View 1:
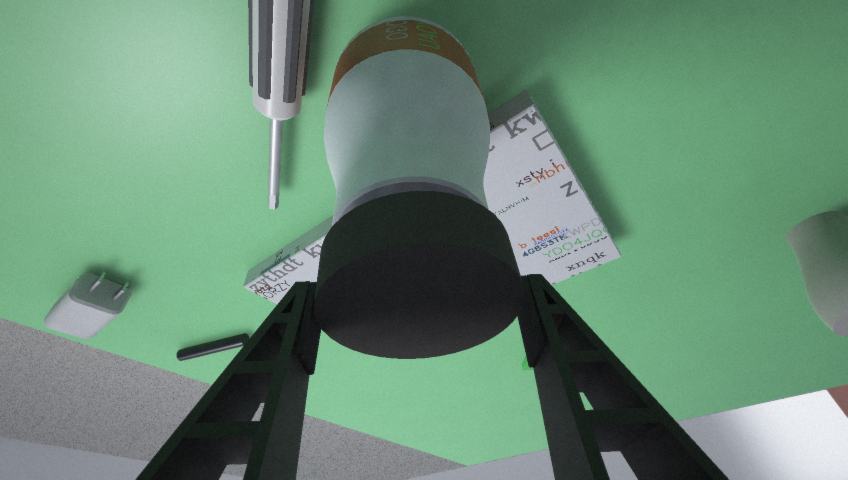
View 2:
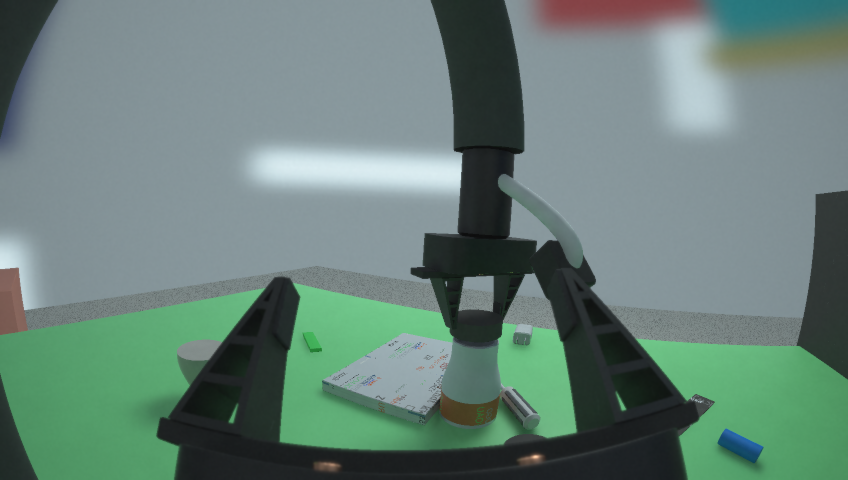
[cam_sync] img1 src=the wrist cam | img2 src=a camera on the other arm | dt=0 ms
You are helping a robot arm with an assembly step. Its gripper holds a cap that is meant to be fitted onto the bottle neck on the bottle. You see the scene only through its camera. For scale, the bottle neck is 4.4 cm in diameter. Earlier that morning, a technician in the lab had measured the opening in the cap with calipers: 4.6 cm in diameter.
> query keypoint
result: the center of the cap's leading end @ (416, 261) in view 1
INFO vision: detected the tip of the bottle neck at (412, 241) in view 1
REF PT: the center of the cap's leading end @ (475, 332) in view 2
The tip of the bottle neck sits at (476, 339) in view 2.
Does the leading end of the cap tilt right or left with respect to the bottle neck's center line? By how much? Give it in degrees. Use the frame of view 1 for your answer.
left, 1°
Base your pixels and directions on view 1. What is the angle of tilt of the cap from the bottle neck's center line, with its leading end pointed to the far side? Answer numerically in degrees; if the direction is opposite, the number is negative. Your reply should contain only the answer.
0
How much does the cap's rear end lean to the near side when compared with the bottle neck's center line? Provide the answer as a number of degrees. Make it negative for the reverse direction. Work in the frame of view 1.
0
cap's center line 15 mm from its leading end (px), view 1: (420, 310)
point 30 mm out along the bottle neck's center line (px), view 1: (417, 342)
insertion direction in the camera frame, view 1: [-0.05, -0.74, 0.67]
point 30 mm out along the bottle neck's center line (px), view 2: (478, 309)
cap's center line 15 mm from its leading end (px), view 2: (476, 317)
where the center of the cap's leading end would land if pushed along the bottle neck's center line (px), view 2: (475, 339)
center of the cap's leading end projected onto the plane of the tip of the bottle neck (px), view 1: (415, 242)
